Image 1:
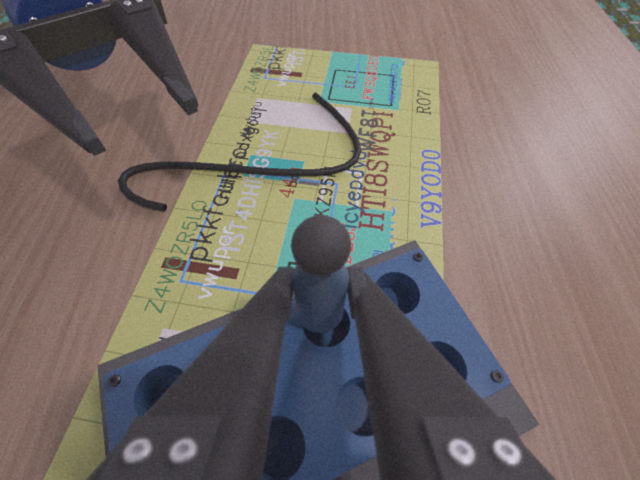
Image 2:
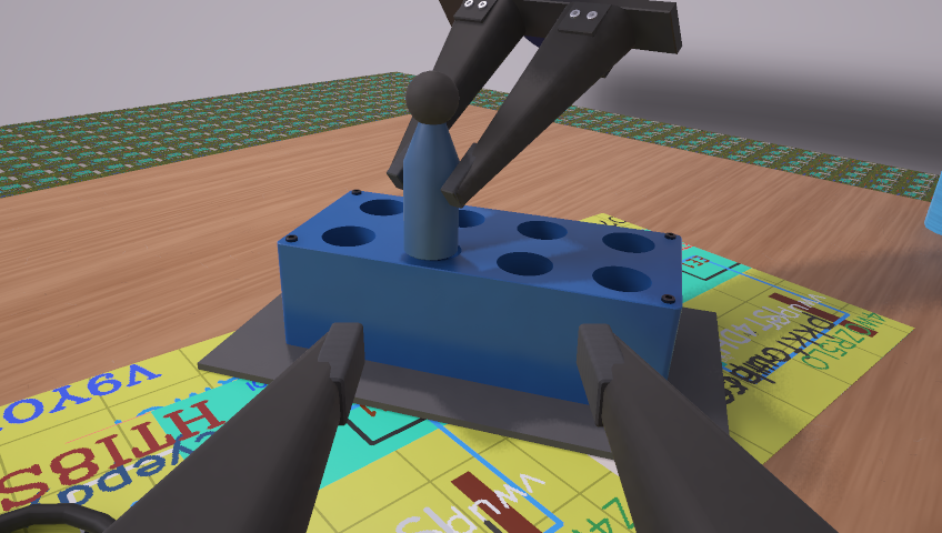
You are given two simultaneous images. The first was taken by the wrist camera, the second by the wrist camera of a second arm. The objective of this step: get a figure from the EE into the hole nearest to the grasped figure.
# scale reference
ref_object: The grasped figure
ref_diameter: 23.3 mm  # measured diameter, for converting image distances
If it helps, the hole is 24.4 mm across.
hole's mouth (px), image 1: [326, 322]
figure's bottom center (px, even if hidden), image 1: [320, 310]
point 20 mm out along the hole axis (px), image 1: [326, 309]
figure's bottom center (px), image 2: [430, 249]
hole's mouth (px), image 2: [434, 249]
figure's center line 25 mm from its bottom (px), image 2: [431, 194]
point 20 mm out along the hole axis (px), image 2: [435, 206]
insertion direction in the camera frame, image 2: [-0.04, 0.90, 0.43]
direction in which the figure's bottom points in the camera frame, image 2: [-0.03, 0.90, 0.43]
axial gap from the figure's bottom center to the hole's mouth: 2.6 mm
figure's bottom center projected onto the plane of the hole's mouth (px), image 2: [430, 255]
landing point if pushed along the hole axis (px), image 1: [320, 311]

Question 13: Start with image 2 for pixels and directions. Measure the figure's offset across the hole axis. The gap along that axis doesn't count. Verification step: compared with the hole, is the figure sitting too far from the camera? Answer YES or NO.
NO

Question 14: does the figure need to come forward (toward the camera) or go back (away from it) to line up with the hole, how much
back, 6.3 mm

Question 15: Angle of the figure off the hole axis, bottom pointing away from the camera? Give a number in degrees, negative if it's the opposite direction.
0

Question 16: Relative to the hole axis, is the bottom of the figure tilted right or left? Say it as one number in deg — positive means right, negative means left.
0

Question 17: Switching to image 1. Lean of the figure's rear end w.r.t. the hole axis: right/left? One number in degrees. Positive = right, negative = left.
0

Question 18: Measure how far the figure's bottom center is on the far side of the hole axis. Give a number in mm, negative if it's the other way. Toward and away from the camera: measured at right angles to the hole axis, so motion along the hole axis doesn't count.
5.5

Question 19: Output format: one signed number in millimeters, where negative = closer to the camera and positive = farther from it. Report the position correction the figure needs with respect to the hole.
-5.5
